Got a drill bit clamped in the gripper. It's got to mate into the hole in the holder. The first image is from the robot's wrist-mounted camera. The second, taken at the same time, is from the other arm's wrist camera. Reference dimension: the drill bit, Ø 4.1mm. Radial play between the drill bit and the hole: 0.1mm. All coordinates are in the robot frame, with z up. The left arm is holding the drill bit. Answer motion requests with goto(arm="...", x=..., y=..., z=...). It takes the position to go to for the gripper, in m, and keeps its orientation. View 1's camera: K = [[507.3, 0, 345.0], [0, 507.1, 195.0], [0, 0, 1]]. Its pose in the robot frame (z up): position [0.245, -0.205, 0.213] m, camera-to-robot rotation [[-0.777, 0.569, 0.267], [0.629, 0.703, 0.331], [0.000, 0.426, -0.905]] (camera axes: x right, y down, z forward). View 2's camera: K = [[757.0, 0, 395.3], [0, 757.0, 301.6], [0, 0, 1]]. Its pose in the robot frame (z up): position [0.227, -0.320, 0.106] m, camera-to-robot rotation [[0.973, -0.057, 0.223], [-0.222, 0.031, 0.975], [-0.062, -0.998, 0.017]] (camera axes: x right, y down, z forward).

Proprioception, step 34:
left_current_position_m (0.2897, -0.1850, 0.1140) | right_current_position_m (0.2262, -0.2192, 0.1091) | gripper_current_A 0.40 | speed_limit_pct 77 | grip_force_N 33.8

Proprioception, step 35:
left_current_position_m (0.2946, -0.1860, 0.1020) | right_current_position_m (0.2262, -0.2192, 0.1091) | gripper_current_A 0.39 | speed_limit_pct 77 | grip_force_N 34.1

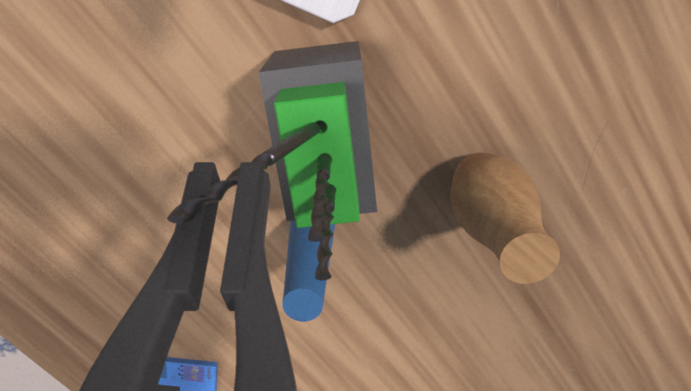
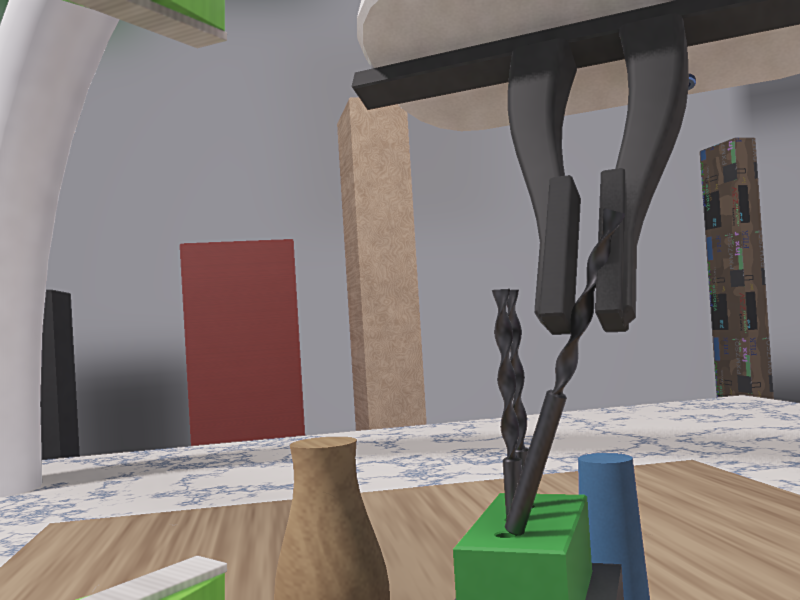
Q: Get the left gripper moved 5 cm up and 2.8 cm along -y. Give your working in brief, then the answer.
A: Now at (0.2946, -0.1860, 0.1020)
Move by (0.0000, -0.0280, 0.0500)
x: 0.2946 + 0.0000 = 0.2946
y: -0.1860 - 0.0280 = -0.2140
z: 0.1020 + 0.0500 = 0.1520
Answer: goto(arm="left", x=0.2946, y=-0.2140, z=0.1520)
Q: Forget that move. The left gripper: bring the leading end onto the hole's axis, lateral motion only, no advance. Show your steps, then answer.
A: Now at (0.2946, -0.1860, 0.1020)
Move by (-0.0013, 0.0011, 0.0000)
x: 0.2946 - 0.0013 = 0.2933
y: -0.1860 + 0.0011 = -0.1849
z: 0.1020 + 0.0000 = 0.1020
Answer: goto(arm="left", x=0.2933, y=-0.1849, z=0.1020)
